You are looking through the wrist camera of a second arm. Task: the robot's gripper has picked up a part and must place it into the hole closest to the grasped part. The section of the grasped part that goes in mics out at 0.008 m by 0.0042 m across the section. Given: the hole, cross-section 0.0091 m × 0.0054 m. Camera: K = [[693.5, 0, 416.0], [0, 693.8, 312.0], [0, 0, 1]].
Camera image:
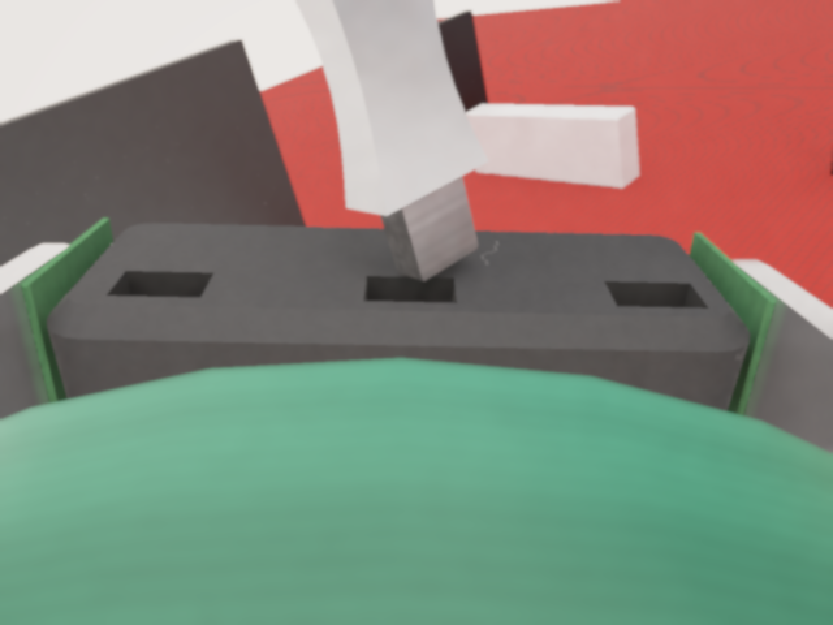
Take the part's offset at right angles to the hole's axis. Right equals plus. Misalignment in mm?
2.8 mm

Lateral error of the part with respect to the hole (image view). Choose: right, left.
Right

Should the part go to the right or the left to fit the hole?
It should go to the left.

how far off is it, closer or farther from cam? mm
farther, 4.1 mm

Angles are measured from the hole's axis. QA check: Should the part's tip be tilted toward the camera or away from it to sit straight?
The tip should be tilted 2° away from the camera.

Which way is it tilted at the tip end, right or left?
right

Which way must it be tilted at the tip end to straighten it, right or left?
left

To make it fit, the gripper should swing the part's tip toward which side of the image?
Left

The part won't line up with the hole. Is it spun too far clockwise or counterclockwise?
It's spun 40° too far counterclockwise.

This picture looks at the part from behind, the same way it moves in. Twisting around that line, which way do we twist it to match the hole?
Clockwise.
